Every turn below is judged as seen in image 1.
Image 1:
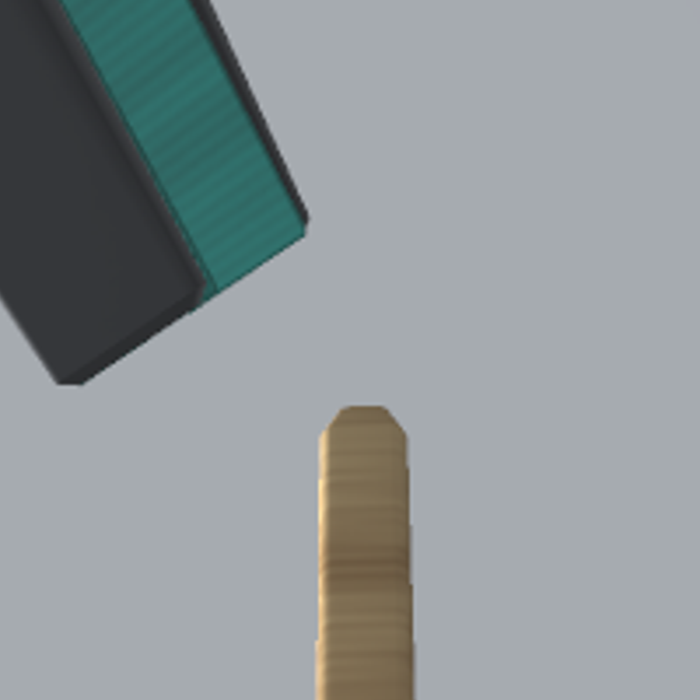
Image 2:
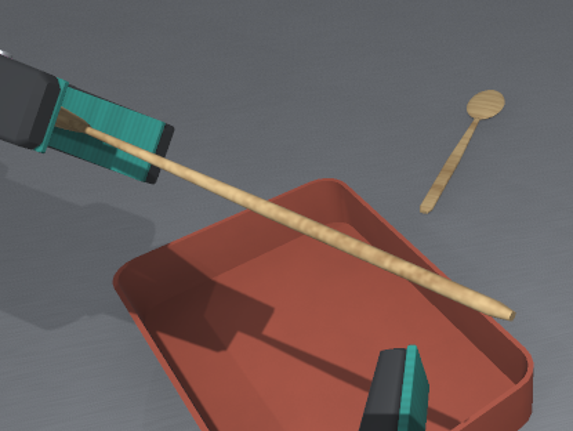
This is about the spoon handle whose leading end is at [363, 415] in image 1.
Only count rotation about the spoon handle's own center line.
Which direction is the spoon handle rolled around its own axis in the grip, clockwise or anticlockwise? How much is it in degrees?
1° anticlockwise
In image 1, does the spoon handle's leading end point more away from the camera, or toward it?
Away
